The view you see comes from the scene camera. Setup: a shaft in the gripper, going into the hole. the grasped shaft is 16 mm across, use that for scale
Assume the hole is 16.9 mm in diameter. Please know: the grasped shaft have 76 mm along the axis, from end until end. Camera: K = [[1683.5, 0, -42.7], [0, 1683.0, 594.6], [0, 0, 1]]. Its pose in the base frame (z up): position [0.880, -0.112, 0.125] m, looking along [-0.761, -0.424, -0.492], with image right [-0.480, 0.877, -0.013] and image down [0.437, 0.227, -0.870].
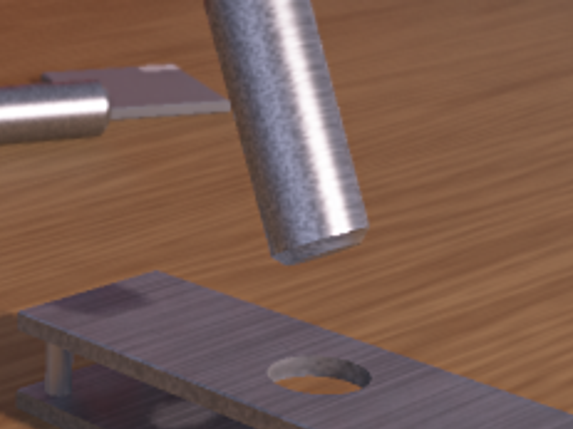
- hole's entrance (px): [319, 374]
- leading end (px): [323, 254]
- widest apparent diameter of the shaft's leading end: 77 px
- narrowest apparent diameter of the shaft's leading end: 5 px
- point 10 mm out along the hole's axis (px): [324, 317]
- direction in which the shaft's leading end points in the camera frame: [0.27, 0.96, 0.07]
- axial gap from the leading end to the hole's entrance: 19.5 mm
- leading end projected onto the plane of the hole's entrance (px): [312, 368]
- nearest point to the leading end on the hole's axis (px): [330, 260]
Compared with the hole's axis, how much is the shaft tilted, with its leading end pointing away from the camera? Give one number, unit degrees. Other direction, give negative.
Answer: -21.4
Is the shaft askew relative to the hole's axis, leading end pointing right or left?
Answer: right
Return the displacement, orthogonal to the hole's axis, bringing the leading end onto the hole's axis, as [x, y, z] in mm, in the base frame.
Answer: [2.1, 1.8, 0.0]
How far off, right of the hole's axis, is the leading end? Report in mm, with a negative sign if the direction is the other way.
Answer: -1.2
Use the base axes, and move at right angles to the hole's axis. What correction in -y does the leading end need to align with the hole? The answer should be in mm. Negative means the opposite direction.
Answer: -1.8
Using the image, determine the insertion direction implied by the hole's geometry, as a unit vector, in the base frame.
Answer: [0.00, 0.00, -1.00]
